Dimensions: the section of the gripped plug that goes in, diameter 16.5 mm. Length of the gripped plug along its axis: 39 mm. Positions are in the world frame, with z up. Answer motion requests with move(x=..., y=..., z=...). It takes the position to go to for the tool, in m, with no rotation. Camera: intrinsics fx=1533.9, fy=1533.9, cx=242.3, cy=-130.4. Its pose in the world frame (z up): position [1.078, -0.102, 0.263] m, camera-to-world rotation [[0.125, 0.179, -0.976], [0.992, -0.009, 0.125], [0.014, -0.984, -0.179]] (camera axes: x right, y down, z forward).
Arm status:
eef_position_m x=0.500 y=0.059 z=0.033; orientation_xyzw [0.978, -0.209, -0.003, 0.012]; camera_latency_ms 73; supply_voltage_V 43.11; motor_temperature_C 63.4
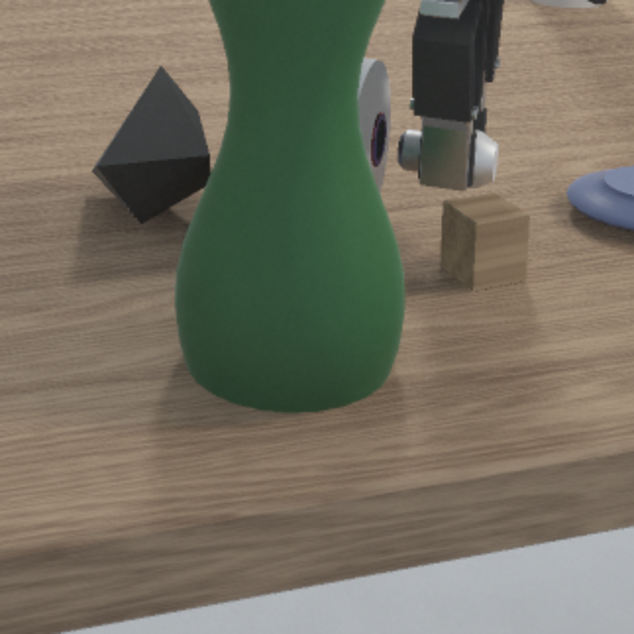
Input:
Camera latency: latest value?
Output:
73 ms
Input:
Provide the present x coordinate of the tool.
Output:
0.500
